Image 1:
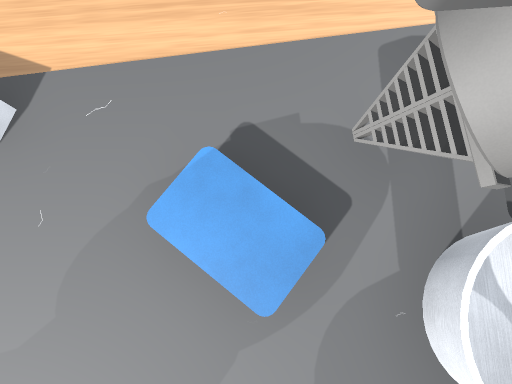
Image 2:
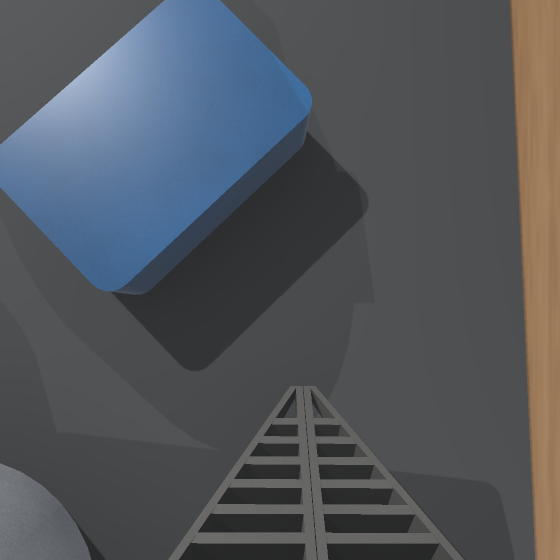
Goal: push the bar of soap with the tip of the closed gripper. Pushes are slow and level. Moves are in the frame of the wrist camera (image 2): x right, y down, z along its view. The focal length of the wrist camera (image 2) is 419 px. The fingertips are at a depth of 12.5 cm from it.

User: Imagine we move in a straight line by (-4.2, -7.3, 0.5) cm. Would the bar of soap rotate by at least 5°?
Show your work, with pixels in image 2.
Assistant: The push goes from (302, 391) to (166, 150).
In image 2, it goes mostly up.
The center of mass is at (163, 149). Projected to the push's height, it's at (159, 142).
The push's line passes through the center of mass.
Pushing up, through the center of mass, slides it with almost no turn.
Answer: No

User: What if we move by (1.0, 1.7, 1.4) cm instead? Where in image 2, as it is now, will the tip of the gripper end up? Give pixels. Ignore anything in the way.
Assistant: (329, 430)

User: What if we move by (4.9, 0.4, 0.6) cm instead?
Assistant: (458, 398)

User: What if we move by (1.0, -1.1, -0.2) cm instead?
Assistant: (336, 354)

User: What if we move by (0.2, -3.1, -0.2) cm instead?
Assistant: (310, 286)

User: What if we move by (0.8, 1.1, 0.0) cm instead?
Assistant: (329, 427)

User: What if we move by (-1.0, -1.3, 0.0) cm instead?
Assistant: (270, 346)
